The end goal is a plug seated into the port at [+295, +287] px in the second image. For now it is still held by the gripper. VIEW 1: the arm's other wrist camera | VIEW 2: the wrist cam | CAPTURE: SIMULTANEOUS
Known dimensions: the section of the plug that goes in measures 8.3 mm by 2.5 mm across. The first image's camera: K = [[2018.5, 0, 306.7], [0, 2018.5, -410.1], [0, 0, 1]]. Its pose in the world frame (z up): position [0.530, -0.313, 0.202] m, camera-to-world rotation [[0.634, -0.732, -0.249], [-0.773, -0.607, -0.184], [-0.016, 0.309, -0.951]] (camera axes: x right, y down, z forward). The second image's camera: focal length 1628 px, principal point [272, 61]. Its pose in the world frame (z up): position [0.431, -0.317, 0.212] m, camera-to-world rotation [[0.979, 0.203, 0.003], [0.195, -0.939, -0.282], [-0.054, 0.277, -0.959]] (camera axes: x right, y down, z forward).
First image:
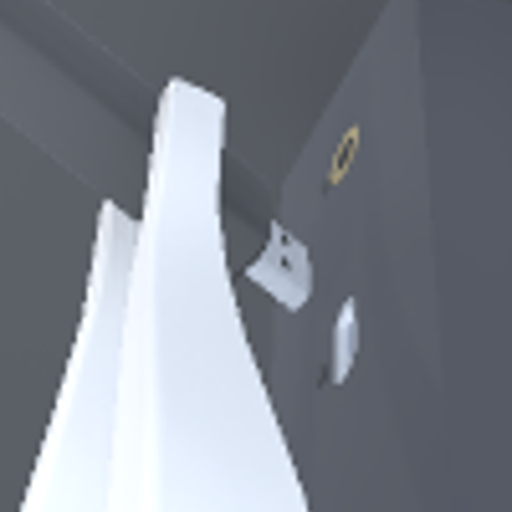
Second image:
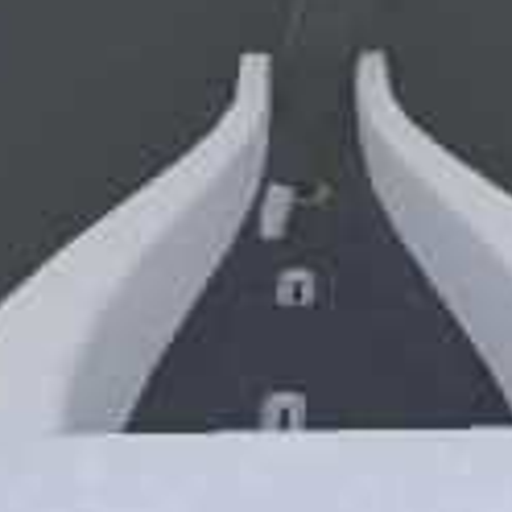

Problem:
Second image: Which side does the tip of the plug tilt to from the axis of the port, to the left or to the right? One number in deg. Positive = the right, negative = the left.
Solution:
-17
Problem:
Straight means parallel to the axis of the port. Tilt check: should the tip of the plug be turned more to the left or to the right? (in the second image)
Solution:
right
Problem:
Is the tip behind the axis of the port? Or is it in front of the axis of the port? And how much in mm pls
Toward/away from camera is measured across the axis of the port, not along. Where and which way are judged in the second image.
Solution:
behind, 10.5 mm
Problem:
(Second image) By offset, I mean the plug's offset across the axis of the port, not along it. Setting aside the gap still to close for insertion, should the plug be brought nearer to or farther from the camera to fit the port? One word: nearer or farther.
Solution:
nearer
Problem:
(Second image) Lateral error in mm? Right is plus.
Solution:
-2.6 mm
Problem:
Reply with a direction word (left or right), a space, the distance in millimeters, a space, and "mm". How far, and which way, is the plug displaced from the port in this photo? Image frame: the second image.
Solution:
left 2.6 mm
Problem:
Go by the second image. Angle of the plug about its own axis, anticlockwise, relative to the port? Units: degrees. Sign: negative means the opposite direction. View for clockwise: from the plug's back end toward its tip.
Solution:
2
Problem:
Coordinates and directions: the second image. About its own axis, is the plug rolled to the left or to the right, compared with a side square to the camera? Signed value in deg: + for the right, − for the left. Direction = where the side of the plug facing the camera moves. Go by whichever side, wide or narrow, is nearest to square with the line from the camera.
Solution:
5
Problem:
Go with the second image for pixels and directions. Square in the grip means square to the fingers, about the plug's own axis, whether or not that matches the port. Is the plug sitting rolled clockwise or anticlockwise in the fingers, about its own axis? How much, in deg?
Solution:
0 degrees
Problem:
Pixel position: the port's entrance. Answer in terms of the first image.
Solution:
[345, 340]
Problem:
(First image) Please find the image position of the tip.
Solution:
[301, 280]
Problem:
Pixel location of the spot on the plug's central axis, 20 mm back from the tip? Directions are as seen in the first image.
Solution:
[142, 152]
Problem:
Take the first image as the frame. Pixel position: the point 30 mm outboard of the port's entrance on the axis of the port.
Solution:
[36, 207]
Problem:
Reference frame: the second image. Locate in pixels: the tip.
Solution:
[270, 225]
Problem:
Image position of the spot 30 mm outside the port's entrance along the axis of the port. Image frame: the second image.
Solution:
[288, 14]
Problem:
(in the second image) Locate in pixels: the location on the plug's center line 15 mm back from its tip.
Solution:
[306, 103]
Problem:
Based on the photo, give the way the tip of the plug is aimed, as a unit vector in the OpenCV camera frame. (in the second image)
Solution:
[-0.26, 0.92, 0.28]
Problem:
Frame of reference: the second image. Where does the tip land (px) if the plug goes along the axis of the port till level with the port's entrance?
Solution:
[270, 250]
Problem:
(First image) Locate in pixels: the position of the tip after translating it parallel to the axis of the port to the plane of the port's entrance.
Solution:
[329, 292]
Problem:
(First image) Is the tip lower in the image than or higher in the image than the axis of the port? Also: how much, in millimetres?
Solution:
higher, 3.2 mm
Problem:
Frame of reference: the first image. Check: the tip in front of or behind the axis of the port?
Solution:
behind
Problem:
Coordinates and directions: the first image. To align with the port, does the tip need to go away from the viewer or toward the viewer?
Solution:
toward
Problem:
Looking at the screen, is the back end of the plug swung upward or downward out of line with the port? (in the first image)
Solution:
upward
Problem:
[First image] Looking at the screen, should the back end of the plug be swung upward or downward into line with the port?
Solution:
downward
